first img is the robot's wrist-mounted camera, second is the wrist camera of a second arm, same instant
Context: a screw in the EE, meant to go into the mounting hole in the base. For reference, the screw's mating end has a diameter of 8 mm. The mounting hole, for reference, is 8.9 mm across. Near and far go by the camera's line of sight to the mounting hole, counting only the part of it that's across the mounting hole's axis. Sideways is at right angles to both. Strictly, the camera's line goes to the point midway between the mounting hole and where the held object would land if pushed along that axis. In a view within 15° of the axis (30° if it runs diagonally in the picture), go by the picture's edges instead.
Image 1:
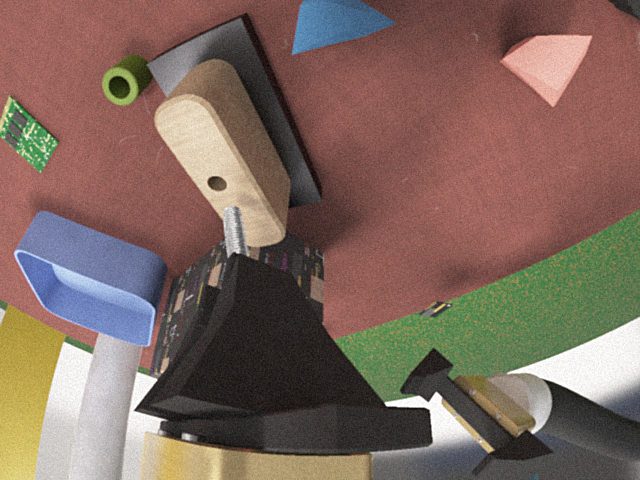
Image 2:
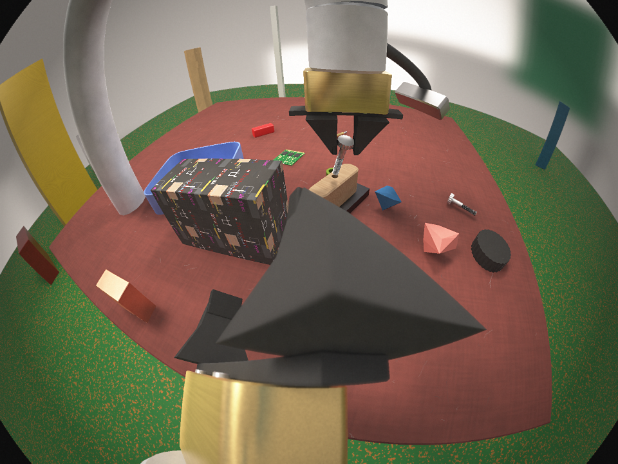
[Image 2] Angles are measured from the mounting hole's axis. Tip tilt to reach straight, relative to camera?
12° toward the camera.

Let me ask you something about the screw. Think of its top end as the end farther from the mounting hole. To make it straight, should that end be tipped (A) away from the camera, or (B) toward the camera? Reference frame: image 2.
A

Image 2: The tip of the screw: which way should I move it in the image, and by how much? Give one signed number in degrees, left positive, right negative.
-12°

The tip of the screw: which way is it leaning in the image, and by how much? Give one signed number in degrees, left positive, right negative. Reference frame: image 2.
12°

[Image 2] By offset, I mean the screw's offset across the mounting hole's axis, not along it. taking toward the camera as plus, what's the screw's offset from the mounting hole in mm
+9.6 mm

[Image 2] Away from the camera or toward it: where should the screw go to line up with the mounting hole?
Away from it
